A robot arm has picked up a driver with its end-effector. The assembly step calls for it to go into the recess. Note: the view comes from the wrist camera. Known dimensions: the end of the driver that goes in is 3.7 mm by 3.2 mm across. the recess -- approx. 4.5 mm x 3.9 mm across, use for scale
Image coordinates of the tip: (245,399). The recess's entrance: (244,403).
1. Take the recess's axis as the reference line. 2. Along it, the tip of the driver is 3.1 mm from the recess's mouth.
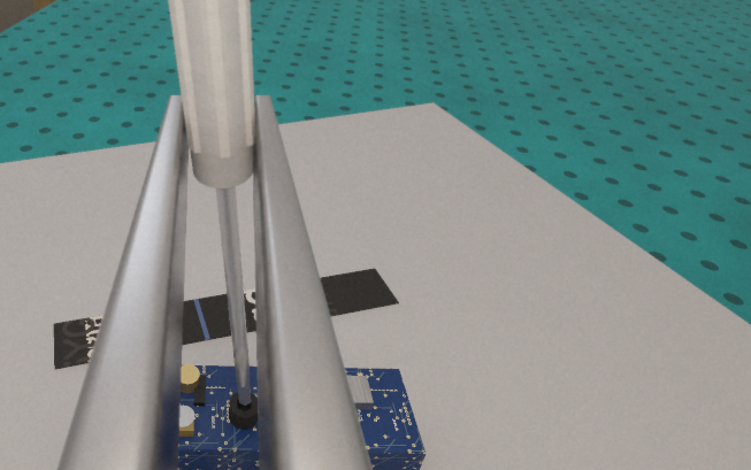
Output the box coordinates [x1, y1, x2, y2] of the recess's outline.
[237, 397, 251, 410]
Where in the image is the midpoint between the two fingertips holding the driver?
(220,112)
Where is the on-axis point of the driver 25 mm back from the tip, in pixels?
(240,347)
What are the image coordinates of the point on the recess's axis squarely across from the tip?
(245,396)
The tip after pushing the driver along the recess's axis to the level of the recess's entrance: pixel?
(244,406)
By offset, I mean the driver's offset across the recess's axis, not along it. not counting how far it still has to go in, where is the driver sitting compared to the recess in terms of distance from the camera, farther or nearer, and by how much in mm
nearer, 1 mm
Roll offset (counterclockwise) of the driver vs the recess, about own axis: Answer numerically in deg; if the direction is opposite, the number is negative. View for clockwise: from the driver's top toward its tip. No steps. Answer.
0
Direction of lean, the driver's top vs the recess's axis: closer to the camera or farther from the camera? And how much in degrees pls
8° closer
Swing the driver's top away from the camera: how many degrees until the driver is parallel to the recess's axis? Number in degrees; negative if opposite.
+8
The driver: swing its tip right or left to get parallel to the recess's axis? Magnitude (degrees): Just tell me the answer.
5° left
